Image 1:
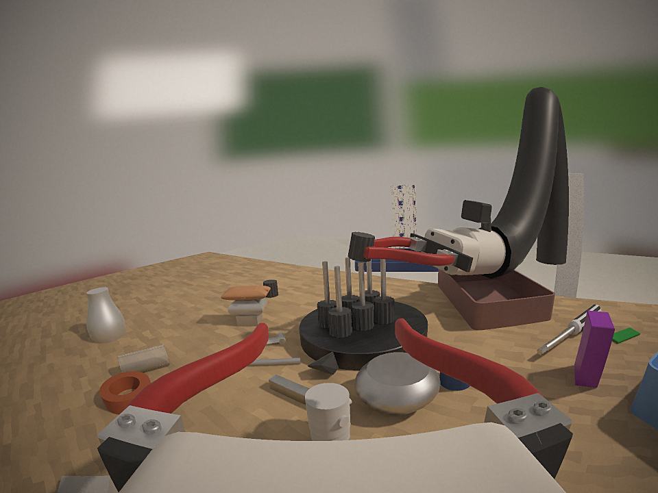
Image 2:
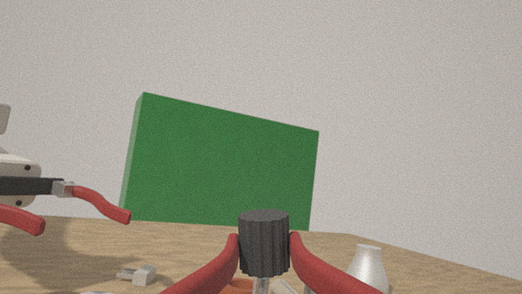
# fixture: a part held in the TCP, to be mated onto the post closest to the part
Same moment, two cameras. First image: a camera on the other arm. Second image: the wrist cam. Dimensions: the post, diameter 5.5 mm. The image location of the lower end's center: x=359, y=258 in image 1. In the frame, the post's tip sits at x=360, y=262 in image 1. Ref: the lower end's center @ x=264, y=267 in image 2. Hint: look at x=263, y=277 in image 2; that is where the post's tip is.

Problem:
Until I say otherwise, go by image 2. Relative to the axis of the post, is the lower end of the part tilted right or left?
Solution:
right

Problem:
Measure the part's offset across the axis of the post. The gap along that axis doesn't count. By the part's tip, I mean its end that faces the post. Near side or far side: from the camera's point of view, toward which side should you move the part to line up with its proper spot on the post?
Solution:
Near side

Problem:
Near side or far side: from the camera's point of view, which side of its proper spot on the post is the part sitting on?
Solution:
Far side

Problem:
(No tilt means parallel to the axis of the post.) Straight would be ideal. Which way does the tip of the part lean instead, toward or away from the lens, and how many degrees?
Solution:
Away from the lens, 10°

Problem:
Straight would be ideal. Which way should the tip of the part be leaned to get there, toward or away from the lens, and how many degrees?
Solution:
Toward the lens, 10°
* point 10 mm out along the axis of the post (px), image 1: x=360, y=252
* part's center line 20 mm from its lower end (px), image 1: x=362, y=238
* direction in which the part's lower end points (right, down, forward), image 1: [-0.15, 0.96, 0.25]
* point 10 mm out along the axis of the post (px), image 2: x=266, y=254
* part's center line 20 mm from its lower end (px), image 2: x=263, y=222
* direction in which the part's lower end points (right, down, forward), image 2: [0.03, 1.00, 0.05]
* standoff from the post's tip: 4.2 mm
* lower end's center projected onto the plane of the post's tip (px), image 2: x=263, y=276
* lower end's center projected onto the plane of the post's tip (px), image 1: x=359, y=262
